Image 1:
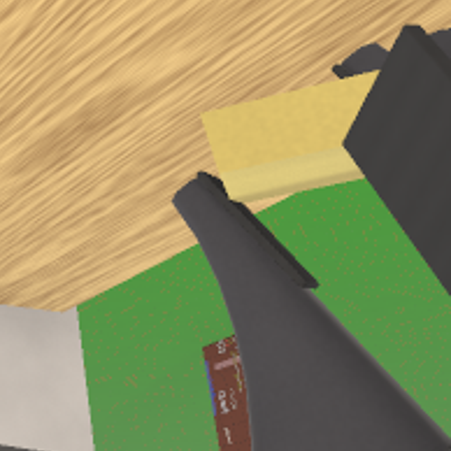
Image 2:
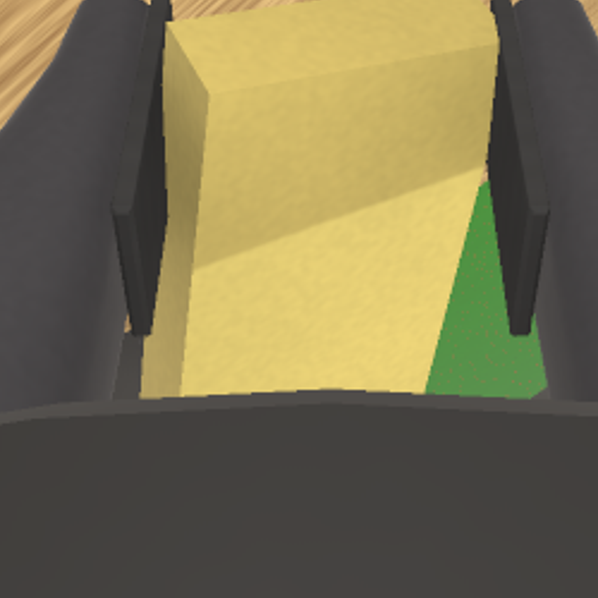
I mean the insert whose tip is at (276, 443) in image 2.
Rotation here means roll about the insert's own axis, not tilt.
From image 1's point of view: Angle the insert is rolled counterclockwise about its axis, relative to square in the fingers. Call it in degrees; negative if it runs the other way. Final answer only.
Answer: -25.5

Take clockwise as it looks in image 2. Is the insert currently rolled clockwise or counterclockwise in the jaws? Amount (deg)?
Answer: Counterclockwise, 25.5°

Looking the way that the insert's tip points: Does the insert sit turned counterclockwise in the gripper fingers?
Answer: Yes
